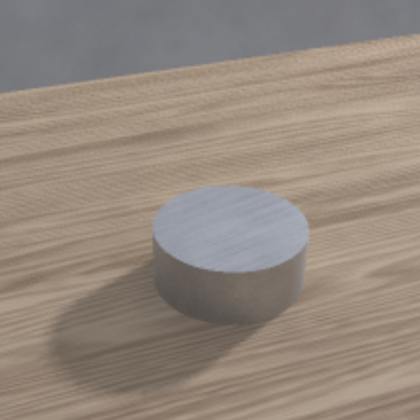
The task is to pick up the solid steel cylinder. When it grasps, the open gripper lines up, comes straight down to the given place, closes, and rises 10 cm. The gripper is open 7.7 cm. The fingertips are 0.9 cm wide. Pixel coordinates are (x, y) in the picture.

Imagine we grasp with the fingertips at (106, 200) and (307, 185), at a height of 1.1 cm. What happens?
The fingers miss it, and close on air.
